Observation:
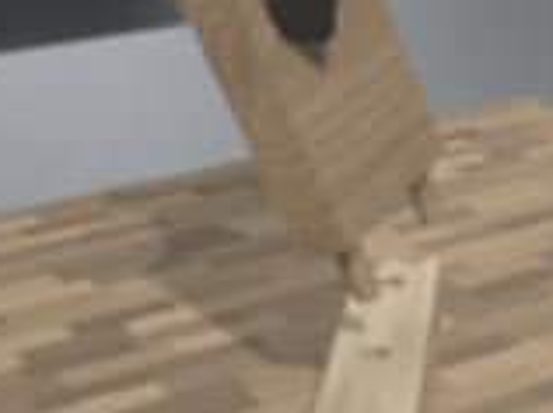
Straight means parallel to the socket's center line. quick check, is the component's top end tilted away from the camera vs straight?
yes

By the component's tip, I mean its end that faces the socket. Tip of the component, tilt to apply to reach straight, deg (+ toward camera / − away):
-5°

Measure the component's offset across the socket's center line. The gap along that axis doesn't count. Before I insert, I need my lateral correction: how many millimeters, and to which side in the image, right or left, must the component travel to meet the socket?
5.5 mm, left

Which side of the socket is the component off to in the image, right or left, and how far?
Right, 5.5 mm

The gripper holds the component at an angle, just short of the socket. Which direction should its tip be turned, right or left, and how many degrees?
Left, 21 degrees

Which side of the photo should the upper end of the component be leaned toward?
The right.
